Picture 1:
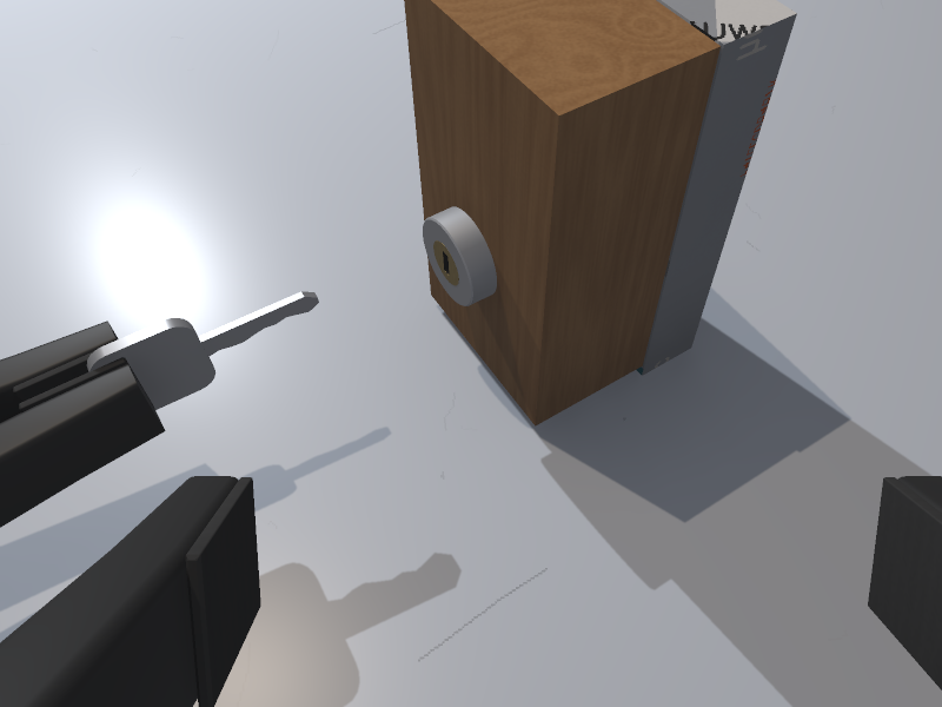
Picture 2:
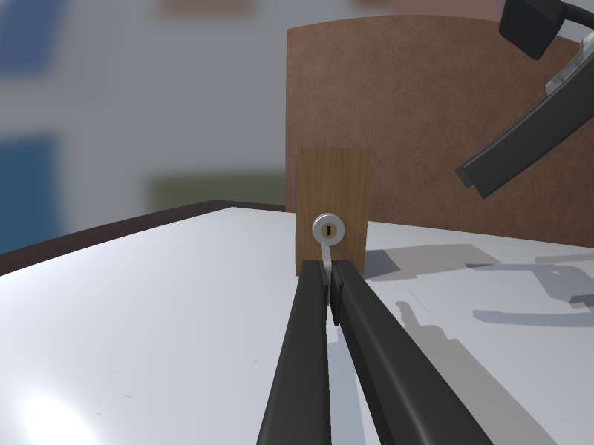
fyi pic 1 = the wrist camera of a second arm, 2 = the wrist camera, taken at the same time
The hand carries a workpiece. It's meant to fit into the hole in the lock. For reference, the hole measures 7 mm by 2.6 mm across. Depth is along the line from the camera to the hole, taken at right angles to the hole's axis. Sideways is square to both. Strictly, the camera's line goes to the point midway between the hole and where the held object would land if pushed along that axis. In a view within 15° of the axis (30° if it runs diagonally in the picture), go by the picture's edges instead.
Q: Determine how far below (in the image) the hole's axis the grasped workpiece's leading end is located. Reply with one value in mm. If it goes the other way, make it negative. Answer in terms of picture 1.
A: -5.8
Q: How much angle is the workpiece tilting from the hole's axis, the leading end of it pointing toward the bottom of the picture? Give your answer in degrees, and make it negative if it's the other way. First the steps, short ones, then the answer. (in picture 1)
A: Leading end at (316, 297)
30 mm back along its center line: (200, 349)
If it were straight, that would be at (201, 350)
The difference has a component of 2.2 px toward the top of the picture
At about 4.31 px/mm, that's 2.2 / 4.31 = 0.5 mm
Its back end leans asin(0.5 / 30) = 1° that way, so its leading end points toward the bottom of the picture
So: +1
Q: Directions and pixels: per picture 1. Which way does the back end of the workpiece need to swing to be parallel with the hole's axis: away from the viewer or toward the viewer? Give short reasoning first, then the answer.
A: If it were straight, the workpiece would be seen about 80° from end-on
It's seen about 84° from end-on
Its back end leans 84 - 80 = 4° away from the viewer, so its leading end points toward the viewer
So: toward
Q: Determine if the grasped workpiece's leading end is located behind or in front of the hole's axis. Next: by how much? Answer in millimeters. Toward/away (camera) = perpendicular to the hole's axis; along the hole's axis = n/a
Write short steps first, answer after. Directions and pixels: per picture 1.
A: Picture 1: leading end at (316, 297), hole at (446, 263)
Picture 2: leading end at (322, 244), hole at (329, 230)
Let g be the gap along the axis, d the offset away from picture 1's camera, and s the offset downward in picture 1
s ≈ -5.8 mm
In picture 1 it looks 32.1 mm out along the axis: 0.95 g + 0.32 d = 32.1
In picture 2 it looks -7.2 mm across the axis (right is positive): -0.91 d + 0.41 s = -7.2
Solving: g = 32.0 mm, d = 5.3 mm
So: behind, 5.3 mm
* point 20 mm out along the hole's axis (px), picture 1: (375, 296)
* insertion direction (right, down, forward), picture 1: [0.85, -0.44, 0.30]
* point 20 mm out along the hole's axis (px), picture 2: (332, 238)
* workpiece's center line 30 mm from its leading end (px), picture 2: (324, 265)
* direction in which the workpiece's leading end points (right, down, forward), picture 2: [0.06, -0.27, 0.96]
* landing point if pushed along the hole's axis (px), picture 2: (318, 231)
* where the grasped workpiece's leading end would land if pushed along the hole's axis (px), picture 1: (430, 245)
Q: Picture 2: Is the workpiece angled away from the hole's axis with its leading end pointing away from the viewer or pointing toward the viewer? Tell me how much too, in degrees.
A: toward, 1°
